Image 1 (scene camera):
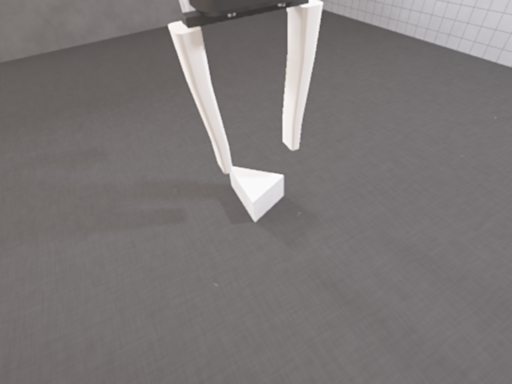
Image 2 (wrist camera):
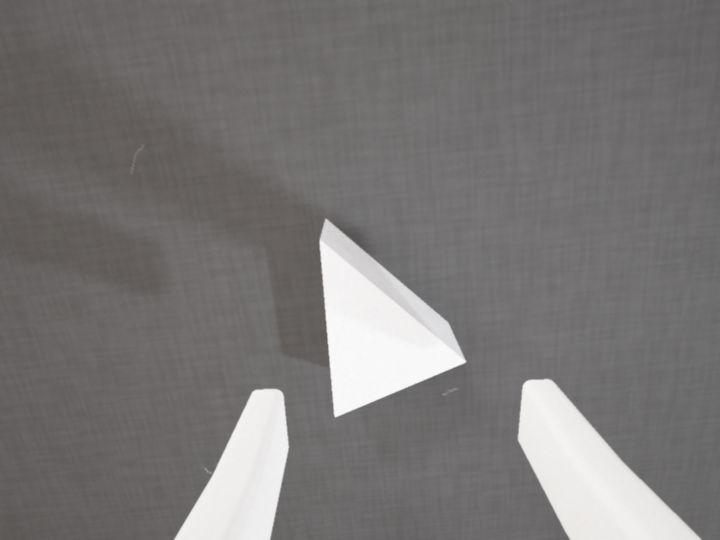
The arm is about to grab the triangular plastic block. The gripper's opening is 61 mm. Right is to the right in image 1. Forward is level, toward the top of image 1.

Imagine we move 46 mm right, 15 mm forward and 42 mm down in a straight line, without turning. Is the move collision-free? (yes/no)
no
